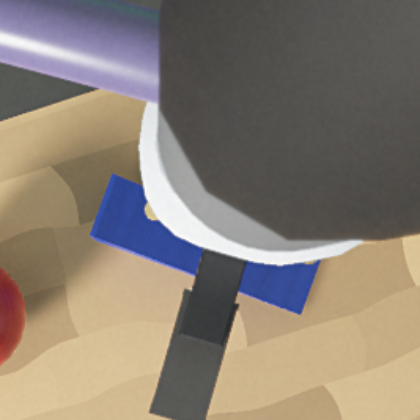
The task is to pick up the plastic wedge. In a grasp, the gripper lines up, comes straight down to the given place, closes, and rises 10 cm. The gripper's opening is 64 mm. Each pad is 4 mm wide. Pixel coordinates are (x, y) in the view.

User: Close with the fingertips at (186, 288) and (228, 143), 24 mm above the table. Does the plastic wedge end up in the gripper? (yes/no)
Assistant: yes
